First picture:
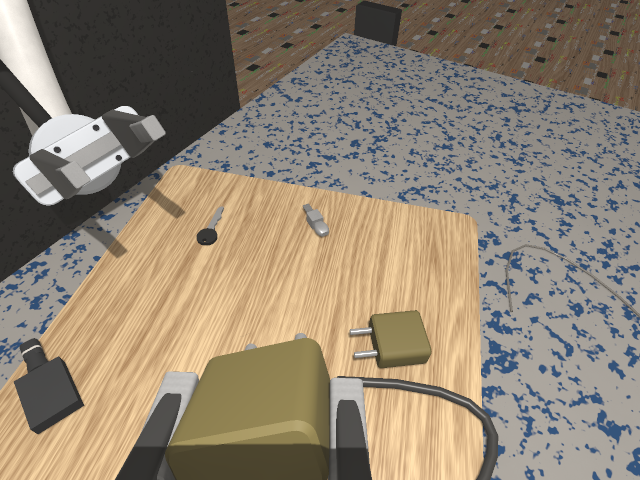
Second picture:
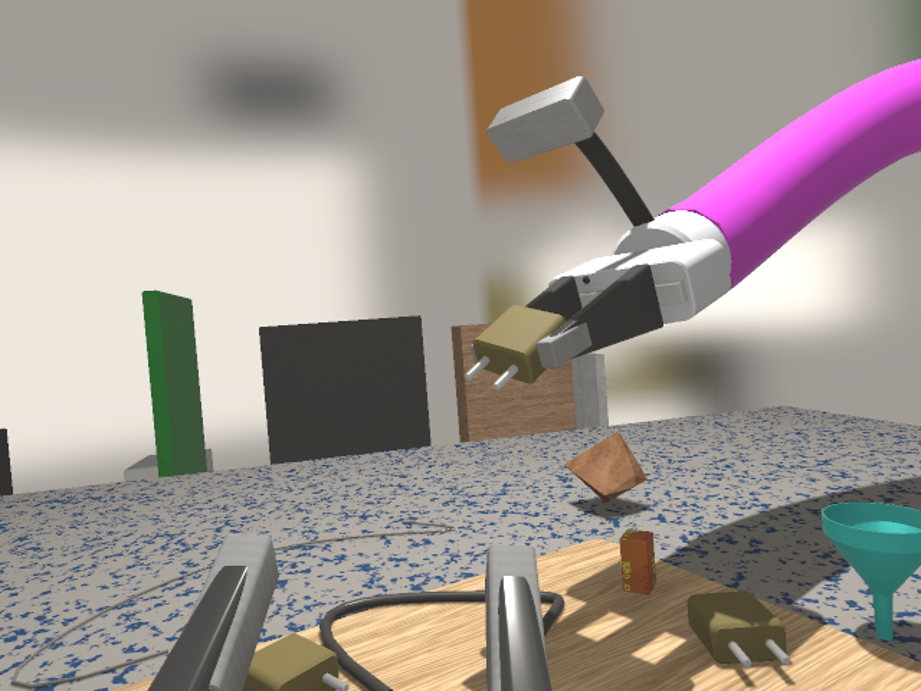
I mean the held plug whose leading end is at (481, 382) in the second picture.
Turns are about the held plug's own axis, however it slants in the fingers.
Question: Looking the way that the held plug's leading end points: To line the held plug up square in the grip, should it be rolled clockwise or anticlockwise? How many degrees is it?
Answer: 17 degrees clockwise
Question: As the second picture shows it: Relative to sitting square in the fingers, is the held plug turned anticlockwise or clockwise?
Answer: Clockwise
